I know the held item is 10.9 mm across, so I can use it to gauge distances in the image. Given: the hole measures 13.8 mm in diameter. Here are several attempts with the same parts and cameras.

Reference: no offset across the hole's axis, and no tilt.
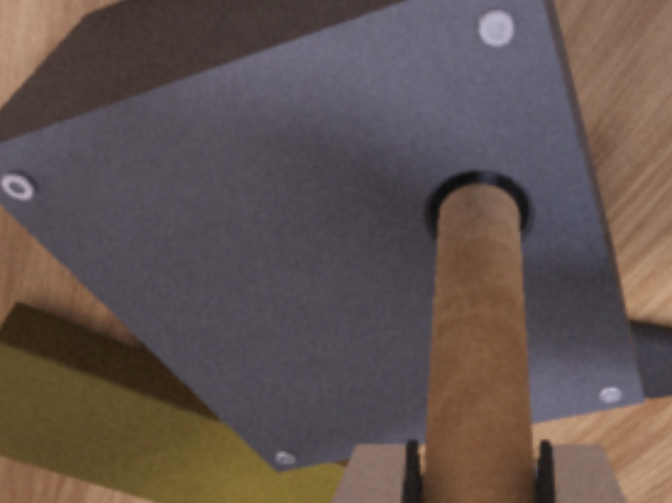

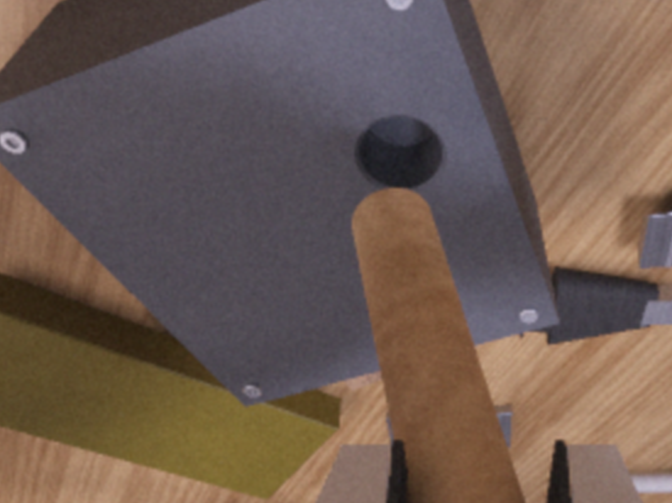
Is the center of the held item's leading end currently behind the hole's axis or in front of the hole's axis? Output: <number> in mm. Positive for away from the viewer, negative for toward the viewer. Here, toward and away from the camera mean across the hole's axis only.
-6.1
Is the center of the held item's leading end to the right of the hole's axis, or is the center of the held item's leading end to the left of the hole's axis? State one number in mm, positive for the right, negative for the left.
-1.0
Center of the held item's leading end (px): (392, 221)
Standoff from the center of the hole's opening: 25.3 mm

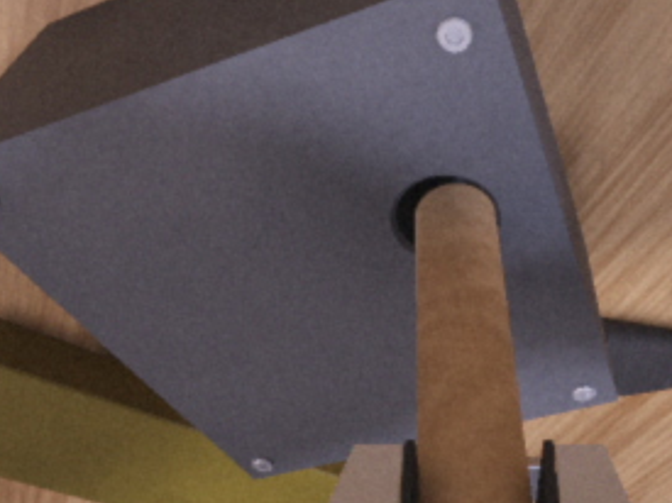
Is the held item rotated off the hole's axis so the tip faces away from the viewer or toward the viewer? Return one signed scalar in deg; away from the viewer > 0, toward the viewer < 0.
0
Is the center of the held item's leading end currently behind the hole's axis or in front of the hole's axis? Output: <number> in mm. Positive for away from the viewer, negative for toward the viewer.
-0.9
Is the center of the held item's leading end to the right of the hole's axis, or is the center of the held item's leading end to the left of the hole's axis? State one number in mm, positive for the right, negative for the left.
1.3
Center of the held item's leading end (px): (455, 217)
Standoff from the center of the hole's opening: 0.3 mm

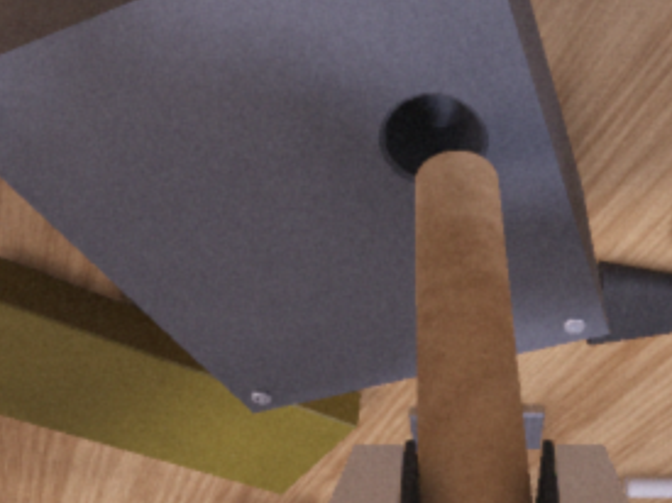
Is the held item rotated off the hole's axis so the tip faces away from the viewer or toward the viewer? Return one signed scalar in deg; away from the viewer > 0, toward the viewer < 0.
-5
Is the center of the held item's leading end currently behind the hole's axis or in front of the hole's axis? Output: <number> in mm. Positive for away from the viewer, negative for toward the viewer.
-0.2
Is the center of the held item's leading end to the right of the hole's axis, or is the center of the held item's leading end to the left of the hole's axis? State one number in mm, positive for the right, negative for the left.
3.2
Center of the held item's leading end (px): (456, 183)
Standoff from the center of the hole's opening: 9.2 mm

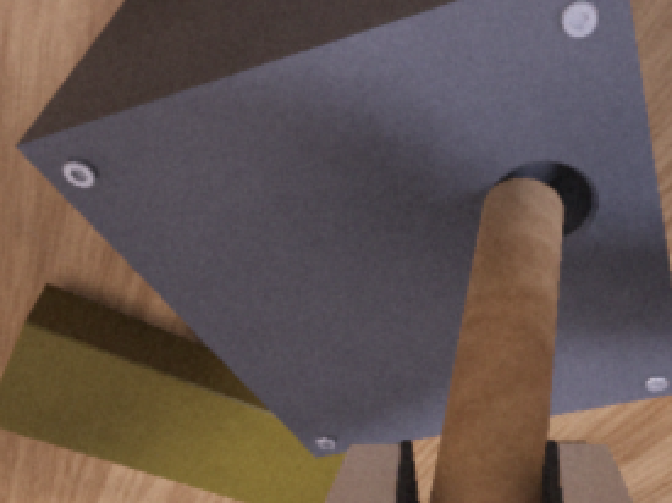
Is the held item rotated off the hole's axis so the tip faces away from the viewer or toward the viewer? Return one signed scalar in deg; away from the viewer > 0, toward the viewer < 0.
1
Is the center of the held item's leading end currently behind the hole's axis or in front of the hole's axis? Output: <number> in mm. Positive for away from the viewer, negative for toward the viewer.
-0.3
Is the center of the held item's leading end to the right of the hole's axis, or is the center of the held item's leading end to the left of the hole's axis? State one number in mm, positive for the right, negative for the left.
-2.6
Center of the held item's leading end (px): (523, 211)
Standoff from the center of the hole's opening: 0.8 mm

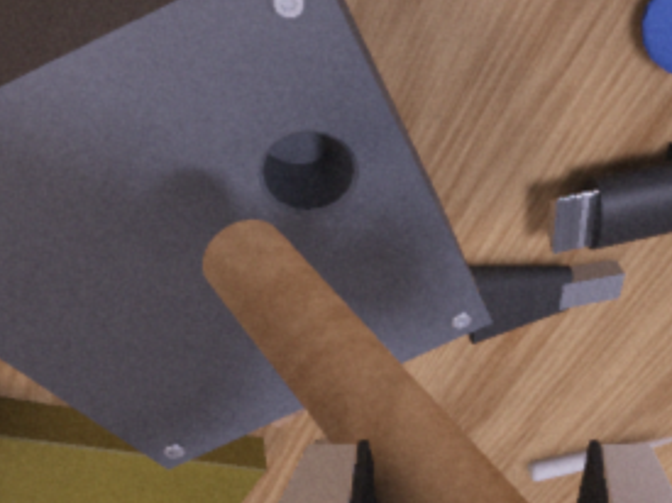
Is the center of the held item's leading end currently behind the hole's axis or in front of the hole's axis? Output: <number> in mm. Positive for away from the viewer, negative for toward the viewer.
-3.0
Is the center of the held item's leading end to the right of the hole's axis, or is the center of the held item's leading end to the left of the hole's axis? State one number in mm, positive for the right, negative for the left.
-10.6
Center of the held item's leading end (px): (244, 257)
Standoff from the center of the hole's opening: 21.3 mm

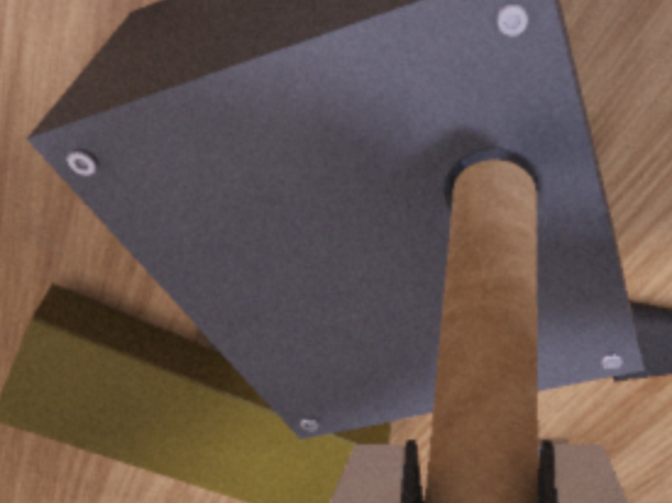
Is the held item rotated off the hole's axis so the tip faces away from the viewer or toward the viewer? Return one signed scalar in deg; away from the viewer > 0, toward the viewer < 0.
-6
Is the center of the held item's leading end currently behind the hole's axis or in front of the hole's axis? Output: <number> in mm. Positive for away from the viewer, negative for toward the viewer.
-8.0
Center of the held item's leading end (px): (494, 193)
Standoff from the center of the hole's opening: 11.6 mm

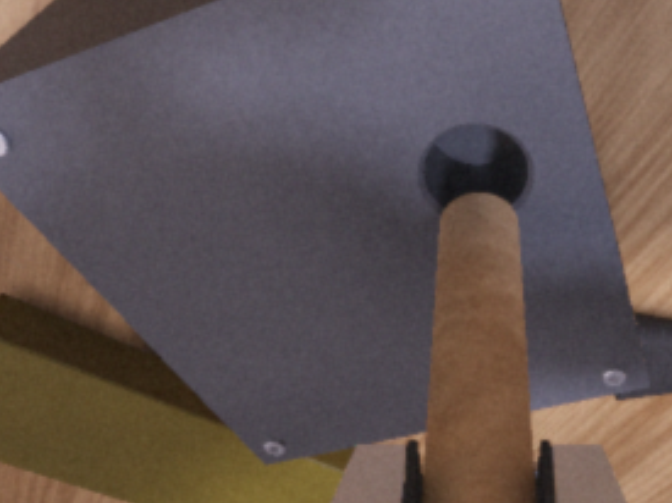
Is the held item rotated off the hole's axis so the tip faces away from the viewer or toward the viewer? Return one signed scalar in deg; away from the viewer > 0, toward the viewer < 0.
0
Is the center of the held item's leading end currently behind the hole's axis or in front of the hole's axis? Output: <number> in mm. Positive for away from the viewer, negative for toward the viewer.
7.8
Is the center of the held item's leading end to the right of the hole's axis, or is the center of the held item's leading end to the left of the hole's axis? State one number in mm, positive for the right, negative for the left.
0.5
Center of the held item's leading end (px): (479, 226)
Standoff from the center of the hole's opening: 0.2 mm
